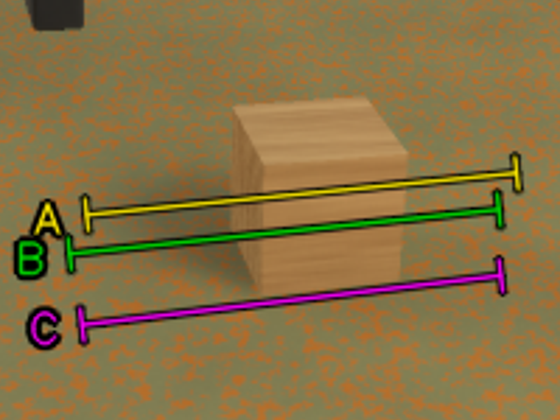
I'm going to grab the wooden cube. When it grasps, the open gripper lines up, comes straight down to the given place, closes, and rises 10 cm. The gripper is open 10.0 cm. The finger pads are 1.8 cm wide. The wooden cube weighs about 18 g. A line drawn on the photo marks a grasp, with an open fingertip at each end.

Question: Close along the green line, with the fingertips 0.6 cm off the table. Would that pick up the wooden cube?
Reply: Yes
